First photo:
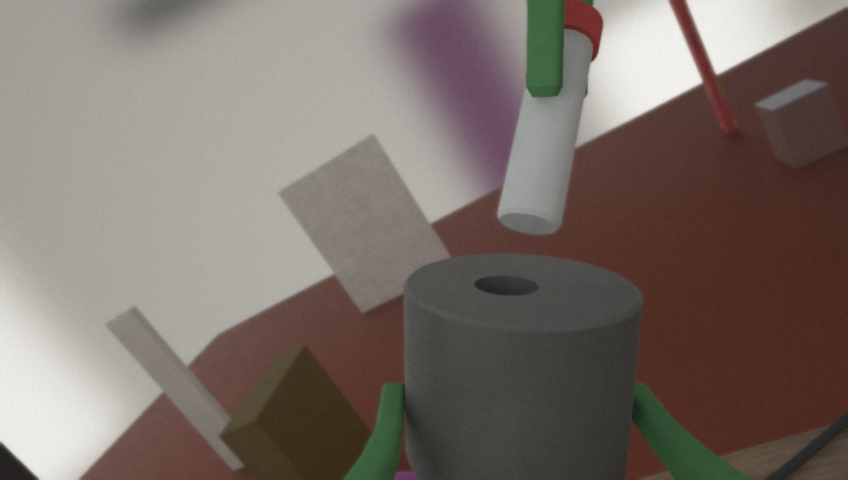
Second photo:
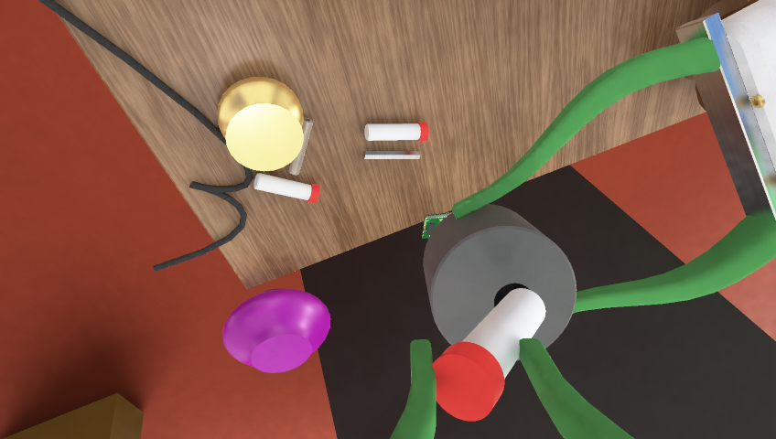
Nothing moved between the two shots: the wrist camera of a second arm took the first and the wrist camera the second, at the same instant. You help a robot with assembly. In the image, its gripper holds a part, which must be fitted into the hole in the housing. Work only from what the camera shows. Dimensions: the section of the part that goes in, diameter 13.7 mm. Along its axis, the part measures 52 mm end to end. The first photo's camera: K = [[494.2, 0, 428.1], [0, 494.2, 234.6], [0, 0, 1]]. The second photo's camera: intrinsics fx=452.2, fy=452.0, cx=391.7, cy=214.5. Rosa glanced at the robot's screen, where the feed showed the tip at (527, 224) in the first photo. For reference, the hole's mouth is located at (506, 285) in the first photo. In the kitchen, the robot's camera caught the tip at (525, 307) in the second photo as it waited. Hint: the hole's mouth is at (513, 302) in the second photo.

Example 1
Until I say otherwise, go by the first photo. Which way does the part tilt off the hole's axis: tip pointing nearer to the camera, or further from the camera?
nearer

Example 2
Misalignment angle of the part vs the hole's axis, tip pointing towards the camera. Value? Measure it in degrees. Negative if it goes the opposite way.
30

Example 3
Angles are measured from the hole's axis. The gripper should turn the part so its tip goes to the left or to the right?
So the tip goes to the right.

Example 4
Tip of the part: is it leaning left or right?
Left.

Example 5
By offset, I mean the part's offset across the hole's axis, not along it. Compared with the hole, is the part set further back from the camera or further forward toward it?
Further forward

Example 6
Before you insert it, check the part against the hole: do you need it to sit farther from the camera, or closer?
Farther

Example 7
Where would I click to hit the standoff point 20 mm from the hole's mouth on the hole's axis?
(509, 196)

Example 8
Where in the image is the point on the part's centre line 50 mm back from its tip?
(566, 33)

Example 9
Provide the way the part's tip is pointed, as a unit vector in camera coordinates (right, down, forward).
[-0.24, 0.93, -0.27]

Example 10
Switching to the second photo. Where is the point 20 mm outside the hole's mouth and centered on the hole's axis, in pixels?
(530, 327)

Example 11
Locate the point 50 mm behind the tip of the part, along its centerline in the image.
(464, 382)

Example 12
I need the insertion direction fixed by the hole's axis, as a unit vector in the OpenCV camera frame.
[0.01, -0.21, 0.98]

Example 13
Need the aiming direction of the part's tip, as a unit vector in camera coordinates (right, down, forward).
[0.53, -0.19, 0.83]

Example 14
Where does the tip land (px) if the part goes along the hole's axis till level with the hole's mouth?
(513, 290)

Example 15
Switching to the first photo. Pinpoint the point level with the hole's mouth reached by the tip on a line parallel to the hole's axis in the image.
(525, 287)

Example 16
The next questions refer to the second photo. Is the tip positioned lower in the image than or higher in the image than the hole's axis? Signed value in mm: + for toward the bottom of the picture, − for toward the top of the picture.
-4.3

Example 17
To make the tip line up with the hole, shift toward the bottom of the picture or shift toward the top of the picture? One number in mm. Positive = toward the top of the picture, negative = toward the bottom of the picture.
-4.3
